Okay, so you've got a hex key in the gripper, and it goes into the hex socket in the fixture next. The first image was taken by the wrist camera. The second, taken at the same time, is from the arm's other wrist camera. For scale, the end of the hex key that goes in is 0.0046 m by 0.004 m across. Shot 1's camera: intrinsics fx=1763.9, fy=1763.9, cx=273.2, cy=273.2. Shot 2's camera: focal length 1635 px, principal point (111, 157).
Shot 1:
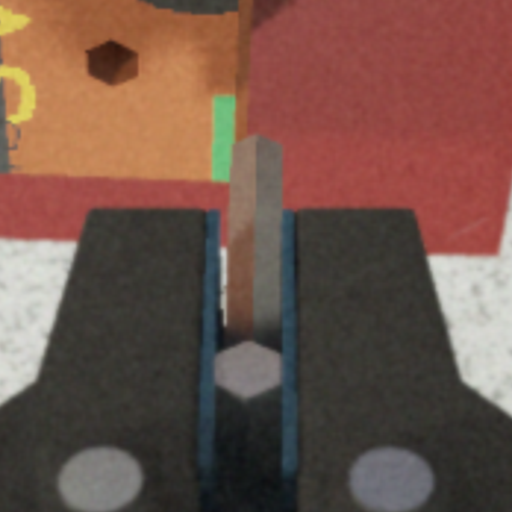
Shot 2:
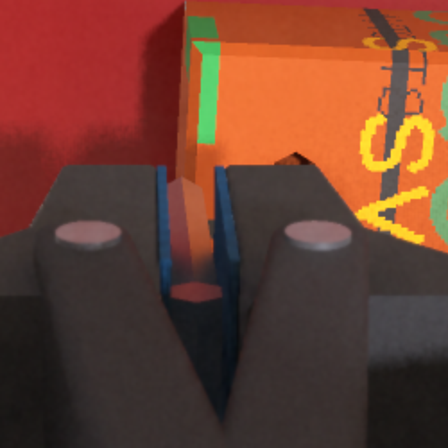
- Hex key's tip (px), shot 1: (257, 153)
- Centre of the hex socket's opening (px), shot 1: (112, 63)
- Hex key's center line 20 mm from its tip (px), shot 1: (253, 342)
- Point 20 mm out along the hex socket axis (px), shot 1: (93, 228)
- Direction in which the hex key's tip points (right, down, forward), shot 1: [0.01, -0.71, 0.71]
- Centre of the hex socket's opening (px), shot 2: (294, 174)
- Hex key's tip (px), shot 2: (181, 198)
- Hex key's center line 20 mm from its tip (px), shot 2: (189, 266)
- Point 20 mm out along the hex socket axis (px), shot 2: (315, 238)
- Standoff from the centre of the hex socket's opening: 11 mm
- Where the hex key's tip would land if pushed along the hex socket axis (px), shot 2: (178, 167)
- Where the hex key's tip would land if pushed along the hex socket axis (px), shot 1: (258, 71)
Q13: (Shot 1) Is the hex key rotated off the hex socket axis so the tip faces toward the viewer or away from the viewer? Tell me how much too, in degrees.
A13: 1.1° toward
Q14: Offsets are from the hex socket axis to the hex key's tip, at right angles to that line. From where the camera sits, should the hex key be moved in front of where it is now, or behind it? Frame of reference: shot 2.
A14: behind
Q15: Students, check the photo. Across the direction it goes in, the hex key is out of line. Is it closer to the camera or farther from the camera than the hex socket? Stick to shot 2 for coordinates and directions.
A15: Closer
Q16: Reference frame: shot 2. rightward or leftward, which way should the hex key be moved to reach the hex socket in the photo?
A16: rightward
